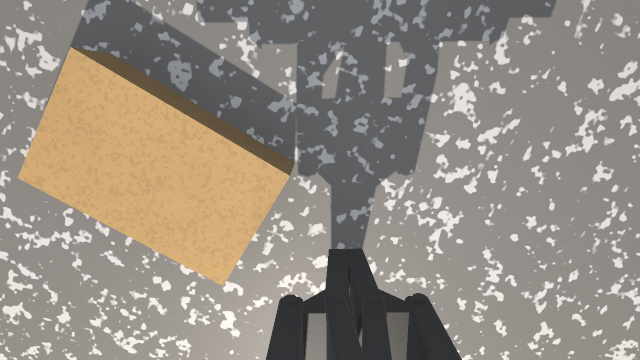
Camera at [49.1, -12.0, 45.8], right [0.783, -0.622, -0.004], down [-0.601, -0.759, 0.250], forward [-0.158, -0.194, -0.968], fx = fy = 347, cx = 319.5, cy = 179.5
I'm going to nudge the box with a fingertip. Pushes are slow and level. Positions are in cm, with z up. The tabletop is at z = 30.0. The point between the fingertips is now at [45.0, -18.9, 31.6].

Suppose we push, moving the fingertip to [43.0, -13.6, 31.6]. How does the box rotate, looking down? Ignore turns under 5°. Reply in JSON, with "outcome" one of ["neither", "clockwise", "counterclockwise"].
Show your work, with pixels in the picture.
The push goes from [345, 272] to [235, 209].
In the picture, it goes mostly left.
The center of mass is at [167, 169].
The push's line passes through the center of mass.
Pushing left, through the center of mass, slides it with almost no turn.
Answer: {"outcome": "neither"}

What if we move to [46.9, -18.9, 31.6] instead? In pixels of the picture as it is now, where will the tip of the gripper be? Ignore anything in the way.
[380, 248]

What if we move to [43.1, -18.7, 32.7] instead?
[310, 305]

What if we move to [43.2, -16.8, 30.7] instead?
[288, 252]
